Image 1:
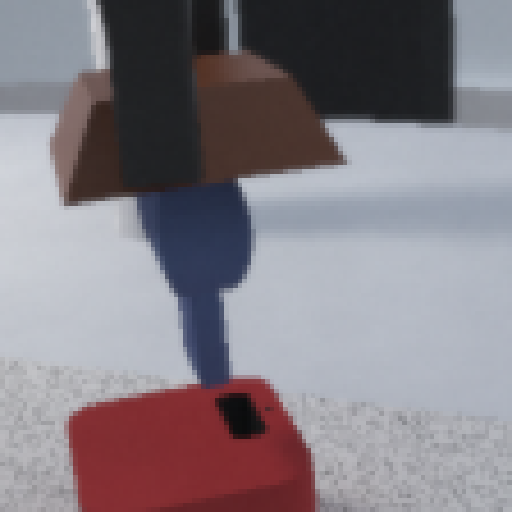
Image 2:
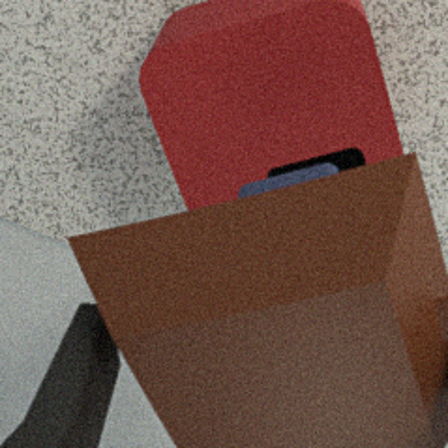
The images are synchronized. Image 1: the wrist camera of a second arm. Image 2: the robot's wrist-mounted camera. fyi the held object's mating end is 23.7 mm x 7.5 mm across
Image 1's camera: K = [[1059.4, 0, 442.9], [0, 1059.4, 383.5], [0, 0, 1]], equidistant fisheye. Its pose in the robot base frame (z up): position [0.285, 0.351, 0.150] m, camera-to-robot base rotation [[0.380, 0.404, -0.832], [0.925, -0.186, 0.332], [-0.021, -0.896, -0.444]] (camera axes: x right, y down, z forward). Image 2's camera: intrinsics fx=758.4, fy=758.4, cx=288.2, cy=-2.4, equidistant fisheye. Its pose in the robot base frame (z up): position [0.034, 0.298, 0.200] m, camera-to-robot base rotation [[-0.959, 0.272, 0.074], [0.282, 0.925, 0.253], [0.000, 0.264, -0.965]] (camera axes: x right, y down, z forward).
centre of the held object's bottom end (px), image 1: [207, 366]
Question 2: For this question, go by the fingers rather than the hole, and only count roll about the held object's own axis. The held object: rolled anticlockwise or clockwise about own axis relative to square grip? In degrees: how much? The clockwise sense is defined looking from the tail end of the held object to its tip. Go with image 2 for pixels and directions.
17° anticlockwise
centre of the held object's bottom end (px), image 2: [290, 186]
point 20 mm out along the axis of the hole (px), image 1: [231, 341]
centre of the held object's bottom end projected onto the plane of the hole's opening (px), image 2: [289, 153]
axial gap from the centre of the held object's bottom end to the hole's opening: 16.9 mm
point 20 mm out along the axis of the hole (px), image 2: [319, 213]
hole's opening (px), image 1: [240, 414]
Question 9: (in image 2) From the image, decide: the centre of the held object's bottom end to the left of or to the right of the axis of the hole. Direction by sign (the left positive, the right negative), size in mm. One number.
+6.6
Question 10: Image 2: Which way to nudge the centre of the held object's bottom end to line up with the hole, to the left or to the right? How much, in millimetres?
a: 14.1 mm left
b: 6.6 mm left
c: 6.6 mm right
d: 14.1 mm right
c
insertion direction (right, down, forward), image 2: [0.00, -0.26, 0.96]
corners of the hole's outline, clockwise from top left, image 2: [263, 170], [361, 144], [369, 175], [274, 200]
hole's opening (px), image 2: [317, 173]
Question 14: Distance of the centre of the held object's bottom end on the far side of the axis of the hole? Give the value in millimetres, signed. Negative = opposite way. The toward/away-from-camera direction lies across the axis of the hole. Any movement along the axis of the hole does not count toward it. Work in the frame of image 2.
-5.9
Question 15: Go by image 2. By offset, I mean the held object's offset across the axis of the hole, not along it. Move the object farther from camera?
Yes
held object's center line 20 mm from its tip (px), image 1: [198, 287]
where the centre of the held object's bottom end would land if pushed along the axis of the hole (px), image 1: [215, 429]
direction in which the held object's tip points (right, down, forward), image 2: [0.01, -0.27, 0.96]
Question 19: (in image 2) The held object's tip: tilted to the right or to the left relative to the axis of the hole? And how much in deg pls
1° right
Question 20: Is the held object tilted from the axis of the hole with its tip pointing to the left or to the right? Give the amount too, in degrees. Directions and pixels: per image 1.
0°
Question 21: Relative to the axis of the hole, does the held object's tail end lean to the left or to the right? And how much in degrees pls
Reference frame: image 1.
0°
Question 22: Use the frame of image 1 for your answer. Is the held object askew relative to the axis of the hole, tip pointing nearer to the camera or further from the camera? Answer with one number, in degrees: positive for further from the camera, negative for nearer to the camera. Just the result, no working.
+1
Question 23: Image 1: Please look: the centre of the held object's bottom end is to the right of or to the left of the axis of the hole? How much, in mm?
6.5 mm left
